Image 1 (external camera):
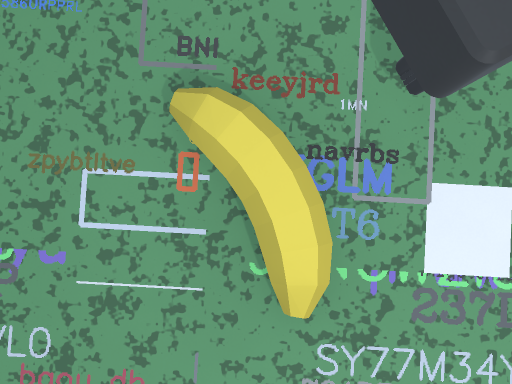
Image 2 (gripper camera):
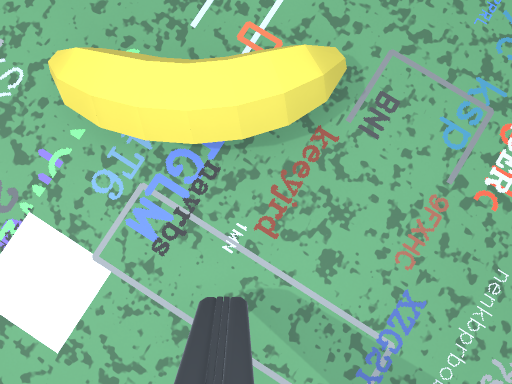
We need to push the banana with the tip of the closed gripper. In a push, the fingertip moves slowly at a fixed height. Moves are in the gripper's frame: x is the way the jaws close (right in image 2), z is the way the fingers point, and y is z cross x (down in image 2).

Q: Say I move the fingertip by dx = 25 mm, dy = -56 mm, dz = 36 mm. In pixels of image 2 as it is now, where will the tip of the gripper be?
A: [304, 80]

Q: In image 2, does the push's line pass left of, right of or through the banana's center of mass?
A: Right of it

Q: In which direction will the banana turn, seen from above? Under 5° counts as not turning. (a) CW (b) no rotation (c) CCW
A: c
